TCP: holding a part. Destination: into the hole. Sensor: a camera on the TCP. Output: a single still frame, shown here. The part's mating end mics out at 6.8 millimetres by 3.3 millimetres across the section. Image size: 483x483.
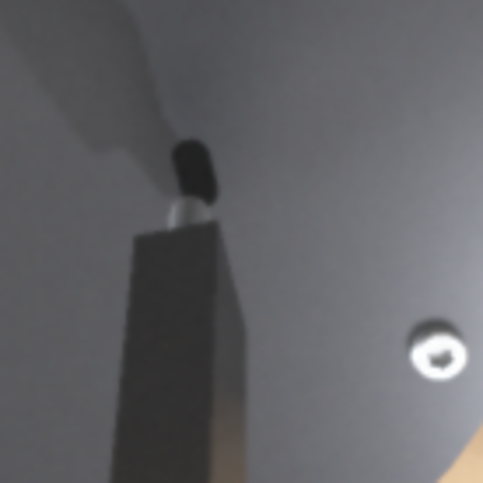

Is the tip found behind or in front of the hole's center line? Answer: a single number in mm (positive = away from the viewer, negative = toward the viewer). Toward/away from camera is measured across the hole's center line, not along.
2.9
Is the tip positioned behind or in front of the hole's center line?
behind
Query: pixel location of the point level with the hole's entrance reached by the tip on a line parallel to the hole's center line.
[194, 202]
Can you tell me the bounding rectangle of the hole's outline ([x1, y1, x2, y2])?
[171, 139, 219, 208]
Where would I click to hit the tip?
[194, 229]
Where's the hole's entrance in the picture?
[195, 174]
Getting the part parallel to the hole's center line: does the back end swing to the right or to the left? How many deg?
0.6° right
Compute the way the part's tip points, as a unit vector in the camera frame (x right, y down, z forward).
[0.01, -0.37, 0.93]
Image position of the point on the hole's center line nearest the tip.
[194, 199]
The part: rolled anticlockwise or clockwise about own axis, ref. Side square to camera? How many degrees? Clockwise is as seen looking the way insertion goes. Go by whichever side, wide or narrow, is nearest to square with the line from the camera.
15.6° anticlockwise
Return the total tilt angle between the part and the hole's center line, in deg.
0.7
